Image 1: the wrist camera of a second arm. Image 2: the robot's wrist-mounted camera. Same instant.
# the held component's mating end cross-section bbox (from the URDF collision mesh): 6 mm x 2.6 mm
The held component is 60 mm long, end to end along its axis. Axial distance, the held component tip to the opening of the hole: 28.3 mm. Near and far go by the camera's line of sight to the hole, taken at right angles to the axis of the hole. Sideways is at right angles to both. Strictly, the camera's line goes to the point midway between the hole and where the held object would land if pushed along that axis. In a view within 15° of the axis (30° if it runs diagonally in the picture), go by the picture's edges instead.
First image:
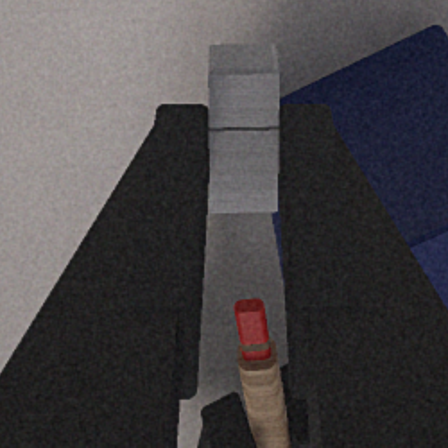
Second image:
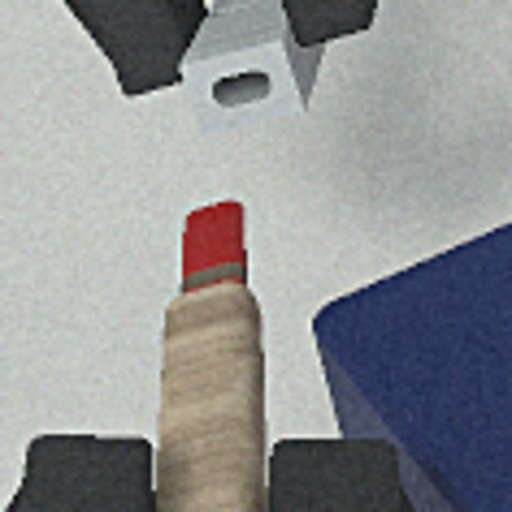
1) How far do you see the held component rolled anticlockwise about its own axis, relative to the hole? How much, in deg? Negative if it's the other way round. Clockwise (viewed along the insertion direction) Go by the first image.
+1

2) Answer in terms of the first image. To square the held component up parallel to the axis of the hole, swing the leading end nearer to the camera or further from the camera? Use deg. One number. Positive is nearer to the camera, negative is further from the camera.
-10

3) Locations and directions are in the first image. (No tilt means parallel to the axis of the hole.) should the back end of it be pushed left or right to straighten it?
left

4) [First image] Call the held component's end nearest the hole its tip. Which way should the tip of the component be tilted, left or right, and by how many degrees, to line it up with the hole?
Right, 6 degrees

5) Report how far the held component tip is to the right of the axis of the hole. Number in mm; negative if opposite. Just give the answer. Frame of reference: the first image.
+1

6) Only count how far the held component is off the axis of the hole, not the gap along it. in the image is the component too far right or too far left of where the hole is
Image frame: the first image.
too far right

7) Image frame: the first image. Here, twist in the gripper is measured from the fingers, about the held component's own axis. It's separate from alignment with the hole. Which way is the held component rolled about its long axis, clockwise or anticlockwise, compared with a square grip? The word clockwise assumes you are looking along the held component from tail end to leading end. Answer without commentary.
anticlockwise

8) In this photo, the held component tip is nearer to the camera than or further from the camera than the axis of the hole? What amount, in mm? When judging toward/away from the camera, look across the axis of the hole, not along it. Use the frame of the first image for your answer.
2 mm further
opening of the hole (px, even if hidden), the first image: (243, 193)
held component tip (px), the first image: (248, 305)
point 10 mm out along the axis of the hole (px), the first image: (243, 238)
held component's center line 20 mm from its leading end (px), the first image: (258, 364)
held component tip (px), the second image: (214, 215)
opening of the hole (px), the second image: (241, 88)
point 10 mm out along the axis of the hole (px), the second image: (227, 123)
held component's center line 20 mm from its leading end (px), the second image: (213, 347)
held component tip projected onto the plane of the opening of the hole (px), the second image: (257, 105)
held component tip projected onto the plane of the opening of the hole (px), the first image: (249, 184)

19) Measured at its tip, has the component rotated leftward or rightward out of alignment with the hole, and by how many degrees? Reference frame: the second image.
Leftward, 11°

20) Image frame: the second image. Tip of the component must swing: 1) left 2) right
2
